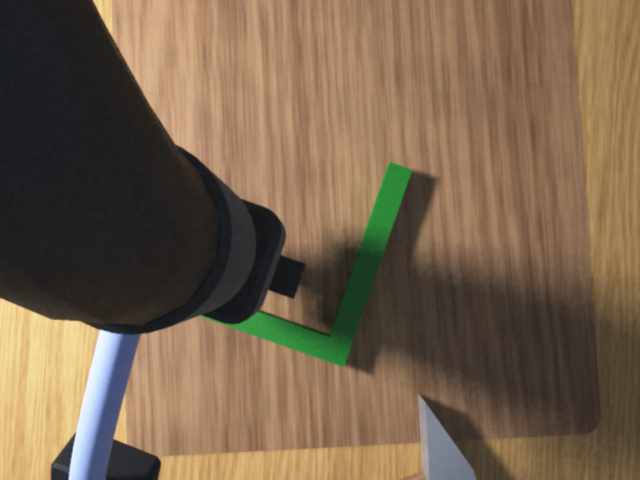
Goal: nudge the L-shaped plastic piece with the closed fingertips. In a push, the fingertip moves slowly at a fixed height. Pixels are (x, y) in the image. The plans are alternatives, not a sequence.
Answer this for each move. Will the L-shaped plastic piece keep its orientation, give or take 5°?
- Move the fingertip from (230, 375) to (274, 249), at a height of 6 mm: No
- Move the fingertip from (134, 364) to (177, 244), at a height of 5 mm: No
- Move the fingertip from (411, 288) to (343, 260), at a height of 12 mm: No
